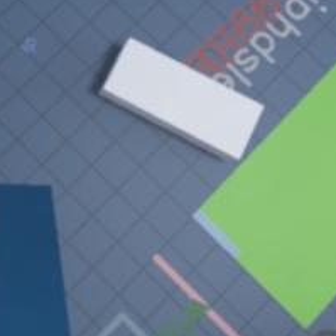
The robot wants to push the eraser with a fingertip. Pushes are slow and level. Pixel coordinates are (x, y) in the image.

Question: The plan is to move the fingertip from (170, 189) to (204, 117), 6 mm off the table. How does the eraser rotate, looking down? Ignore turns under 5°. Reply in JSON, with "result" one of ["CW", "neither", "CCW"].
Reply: {"result": "CCW"}
